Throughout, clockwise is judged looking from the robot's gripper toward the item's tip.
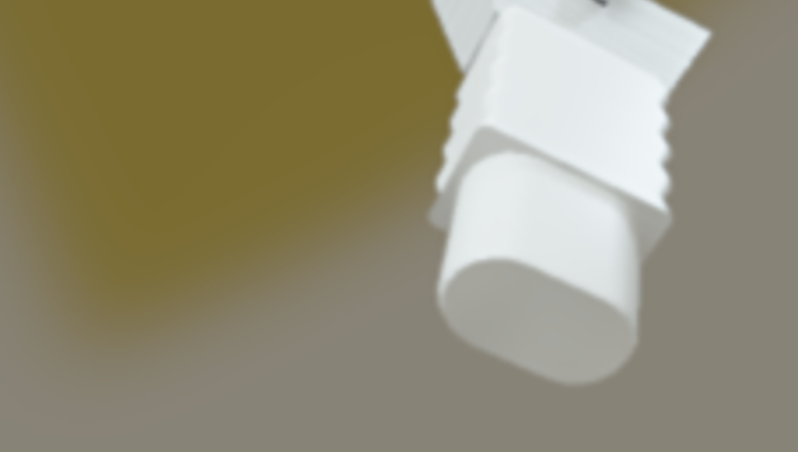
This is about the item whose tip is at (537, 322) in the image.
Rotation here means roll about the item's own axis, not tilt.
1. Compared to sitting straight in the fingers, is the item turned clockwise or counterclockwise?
clockwise
